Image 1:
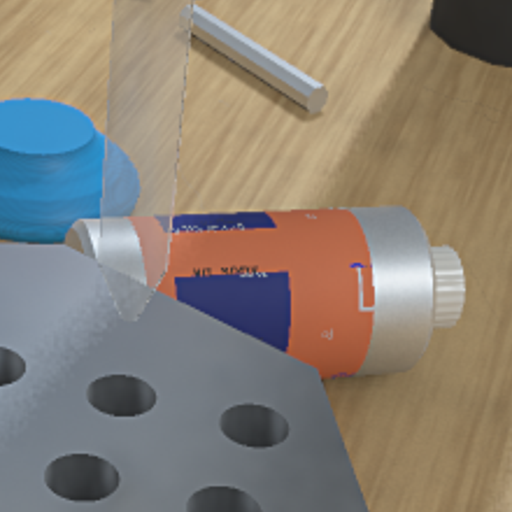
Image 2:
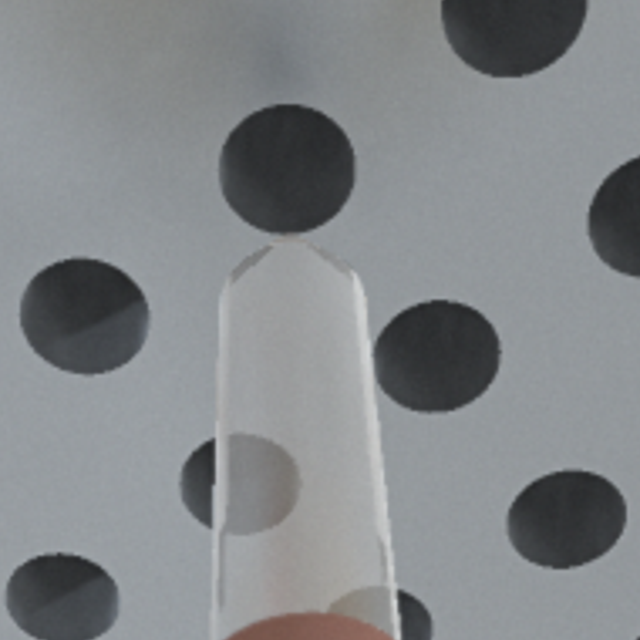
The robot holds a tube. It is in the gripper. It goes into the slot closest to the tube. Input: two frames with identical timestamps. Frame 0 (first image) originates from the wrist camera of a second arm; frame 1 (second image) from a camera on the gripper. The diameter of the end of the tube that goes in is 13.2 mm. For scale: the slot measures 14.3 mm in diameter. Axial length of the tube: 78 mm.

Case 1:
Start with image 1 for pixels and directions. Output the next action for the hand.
It's lined up and straight, so slide it straight in.
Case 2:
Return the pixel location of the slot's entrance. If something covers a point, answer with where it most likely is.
[121, 395]
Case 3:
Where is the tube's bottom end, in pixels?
[128, 317]
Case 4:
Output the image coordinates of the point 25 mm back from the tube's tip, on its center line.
[138, 200]
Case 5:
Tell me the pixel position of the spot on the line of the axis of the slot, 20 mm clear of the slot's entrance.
[128, 311]
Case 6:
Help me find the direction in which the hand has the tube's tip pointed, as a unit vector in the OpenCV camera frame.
[-0.10, 0.71, 0.69]
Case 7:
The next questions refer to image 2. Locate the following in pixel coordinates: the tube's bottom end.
[290, 249]
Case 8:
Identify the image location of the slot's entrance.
[287, 171]
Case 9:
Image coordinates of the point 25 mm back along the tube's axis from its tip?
[295, 385]
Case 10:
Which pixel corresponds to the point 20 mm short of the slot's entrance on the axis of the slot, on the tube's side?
[290, 260]
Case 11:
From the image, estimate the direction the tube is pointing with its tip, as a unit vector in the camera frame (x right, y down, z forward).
[0.00, -0.64, 0.77]
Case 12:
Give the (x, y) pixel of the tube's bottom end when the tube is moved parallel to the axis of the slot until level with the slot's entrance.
[287, 168]
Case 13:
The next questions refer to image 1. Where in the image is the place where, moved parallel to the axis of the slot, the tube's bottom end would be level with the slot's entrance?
[122, 394]
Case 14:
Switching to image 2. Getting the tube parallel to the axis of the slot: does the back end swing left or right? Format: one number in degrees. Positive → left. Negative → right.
0.0
